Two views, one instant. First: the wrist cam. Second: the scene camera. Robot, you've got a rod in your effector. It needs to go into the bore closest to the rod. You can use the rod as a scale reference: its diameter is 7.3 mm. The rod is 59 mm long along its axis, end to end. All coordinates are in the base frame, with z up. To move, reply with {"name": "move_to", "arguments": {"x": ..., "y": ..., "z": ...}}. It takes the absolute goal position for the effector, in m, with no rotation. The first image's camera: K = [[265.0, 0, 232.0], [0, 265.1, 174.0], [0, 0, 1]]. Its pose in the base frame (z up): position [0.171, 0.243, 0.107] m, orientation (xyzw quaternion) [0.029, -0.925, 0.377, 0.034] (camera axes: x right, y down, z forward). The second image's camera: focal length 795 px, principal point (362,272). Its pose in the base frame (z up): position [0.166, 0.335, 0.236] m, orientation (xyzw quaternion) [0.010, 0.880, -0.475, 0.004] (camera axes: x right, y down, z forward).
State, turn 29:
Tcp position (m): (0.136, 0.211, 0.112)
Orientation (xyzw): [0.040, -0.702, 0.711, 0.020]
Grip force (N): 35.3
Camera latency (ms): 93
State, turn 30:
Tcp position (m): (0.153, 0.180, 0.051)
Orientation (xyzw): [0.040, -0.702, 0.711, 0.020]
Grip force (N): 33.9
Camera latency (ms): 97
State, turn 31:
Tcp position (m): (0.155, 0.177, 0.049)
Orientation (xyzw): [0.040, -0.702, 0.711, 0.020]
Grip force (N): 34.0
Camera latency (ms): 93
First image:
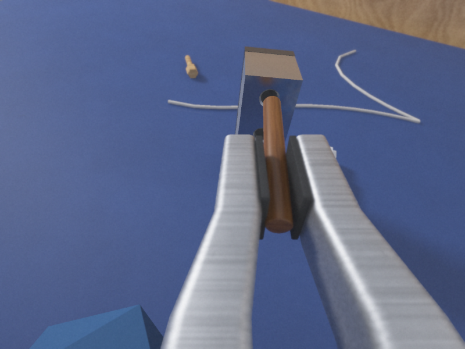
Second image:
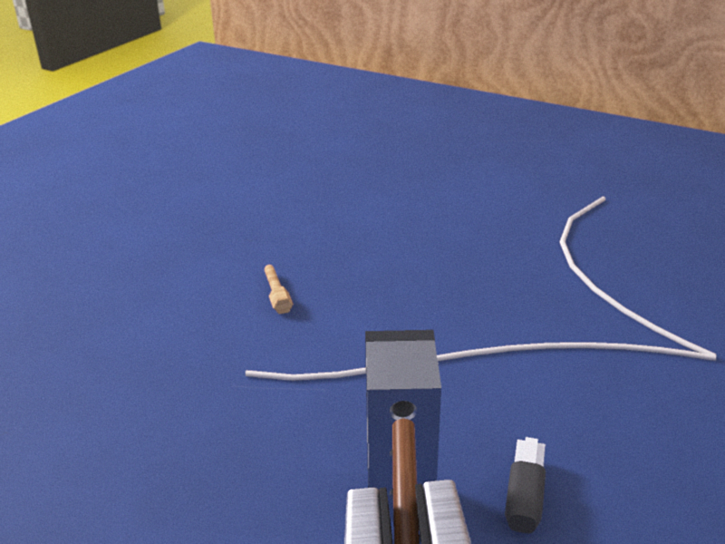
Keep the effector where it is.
{"name": "move_to", "arguments": {"x": 0.155, "y": 0.177, "z": 0.049}}
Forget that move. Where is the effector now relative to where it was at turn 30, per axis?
(0.002, -0.003, -0.002)
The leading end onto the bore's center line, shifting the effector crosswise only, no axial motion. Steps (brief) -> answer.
Now at (0.155, 0.177, 0.049)
Move by (-0.001, 0.000, -0.004)
x: 0.155 - 0.001 = 0.154
y: 0.177 + 0.000 = 0.177
z: 0.049 - 0.004 = 0.045
Final answer: {"name": "move_to", "arguments": {"x": 0.154, "y": 0.177, "z": 0.045}}
